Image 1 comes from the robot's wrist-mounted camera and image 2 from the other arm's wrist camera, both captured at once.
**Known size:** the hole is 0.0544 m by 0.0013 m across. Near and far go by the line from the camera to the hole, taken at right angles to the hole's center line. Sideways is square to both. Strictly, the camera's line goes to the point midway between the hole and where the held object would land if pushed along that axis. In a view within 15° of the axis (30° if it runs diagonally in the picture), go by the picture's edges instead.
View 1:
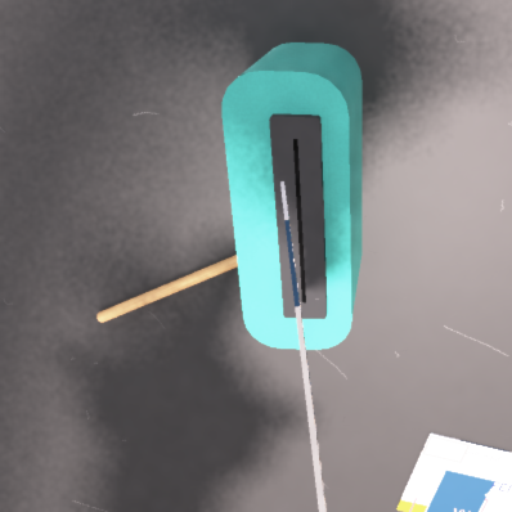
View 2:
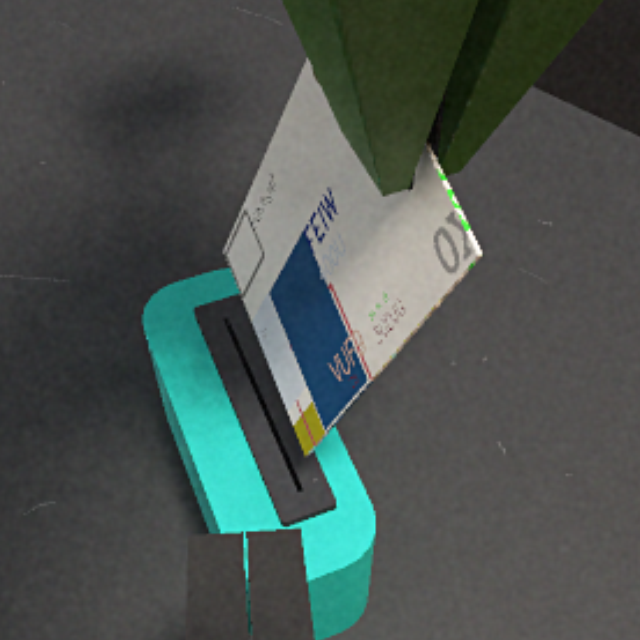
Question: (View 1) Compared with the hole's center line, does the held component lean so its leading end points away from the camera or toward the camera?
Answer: toward

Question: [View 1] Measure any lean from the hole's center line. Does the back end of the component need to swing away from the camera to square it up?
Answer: No

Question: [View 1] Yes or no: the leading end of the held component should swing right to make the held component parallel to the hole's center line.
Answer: yes

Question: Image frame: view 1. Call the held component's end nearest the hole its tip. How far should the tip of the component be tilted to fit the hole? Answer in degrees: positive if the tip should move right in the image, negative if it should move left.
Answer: +18°

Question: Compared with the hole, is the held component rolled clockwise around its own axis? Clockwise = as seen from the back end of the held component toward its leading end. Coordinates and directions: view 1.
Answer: no

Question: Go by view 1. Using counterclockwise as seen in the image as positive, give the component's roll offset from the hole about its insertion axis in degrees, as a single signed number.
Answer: 2

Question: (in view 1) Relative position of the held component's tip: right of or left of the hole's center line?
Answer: right

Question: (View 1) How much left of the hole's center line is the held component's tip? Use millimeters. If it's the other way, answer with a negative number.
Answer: -2
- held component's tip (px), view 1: [293, 263]
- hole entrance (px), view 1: [300, 226]
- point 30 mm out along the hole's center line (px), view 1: [279, 280]
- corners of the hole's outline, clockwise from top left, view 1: [293, 142], [297, 142], [306, 300], [301, 299]
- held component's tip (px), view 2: [264, 350]
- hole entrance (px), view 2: [261, 399]
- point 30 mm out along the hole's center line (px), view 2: [254, 329]
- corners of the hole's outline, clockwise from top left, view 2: [224, 321], [229, 319], [301, 486], [296, 488]
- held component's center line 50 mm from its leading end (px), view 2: [335, 232]
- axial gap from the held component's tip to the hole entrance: 21 mm
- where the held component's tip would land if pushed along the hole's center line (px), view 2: [268, 398]
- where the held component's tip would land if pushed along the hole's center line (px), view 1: [306, 227]
